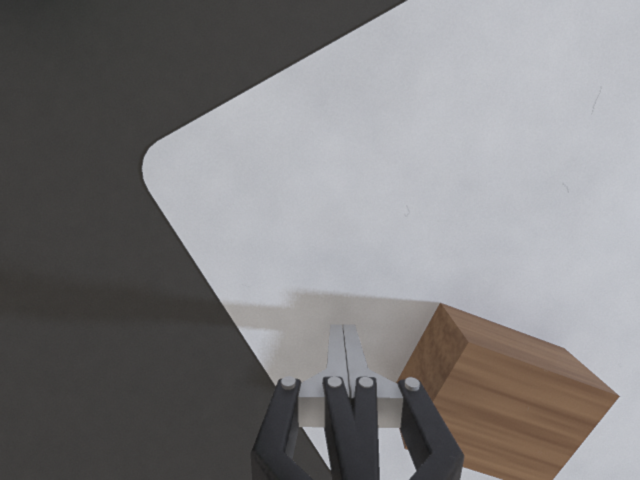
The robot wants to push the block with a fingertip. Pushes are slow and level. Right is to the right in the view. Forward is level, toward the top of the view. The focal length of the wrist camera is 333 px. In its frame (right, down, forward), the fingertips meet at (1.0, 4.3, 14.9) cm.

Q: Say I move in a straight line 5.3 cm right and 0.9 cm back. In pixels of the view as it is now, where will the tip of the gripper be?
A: (457, 353)

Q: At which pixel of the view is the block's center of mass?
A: (490, 394)

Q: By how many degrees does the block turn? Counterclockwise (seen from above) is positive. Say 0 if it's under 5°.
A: -13

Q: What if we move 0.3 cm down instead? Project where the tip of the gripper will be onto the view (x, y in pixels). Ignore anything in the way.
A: (341, 333)
